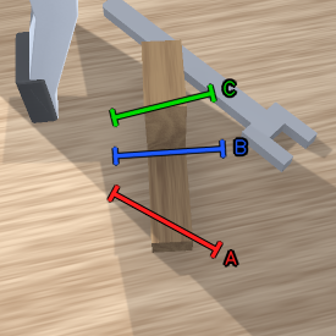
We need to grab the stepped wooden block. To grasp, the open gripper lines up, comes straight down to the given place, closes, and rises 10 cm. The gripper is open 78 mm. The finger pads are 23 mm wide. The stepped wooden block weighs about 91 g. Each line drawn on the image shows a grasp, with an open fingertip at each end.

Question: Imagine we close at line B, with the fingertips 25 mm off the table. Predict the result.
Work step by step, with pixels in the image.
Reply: Open fingertips: [115, 156] and [222, 148]
Way in: clear.
The fingers overlap it by 44 mm from their tips.
Width at the pads: 28 mm
Once gripped, the pads press on it head-on.
Weight: about 91 g
Center of mass: [165, 126], 12 mm horizontally from the middle of where it's gripped
The pads can hold that.
Answer: It's held firmly, and lifts cleanly.
